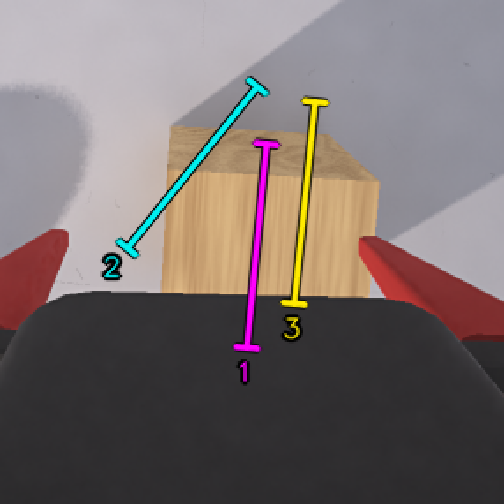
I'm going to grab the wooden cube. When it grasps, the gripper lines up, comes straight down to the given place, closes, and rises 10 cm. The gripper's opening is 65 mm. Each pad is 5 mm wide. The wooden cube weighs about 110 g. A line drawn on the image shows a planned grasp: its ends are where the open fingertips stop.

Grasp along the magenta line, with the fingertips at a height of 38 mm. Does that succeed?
Yes
